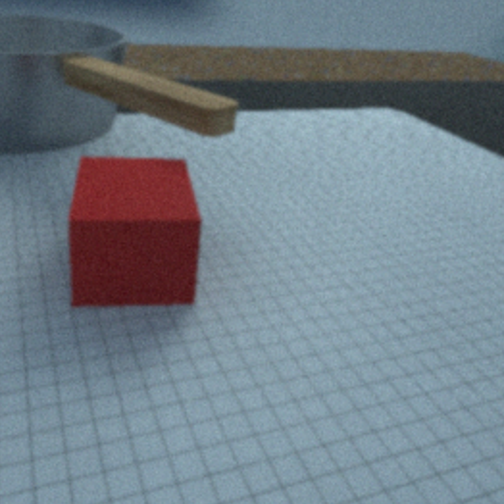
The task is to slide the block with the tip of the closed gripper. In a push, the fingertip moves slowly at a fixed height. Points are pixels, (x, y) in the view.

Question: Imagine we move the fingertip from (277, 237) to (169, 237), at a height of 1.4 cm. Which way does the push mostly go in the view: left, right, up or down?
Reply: left

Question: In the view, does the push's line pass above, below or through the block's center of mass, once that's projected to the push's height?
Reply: Through it

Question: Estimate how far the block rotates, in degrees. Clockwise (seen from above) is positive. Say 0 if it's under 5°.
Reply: 0
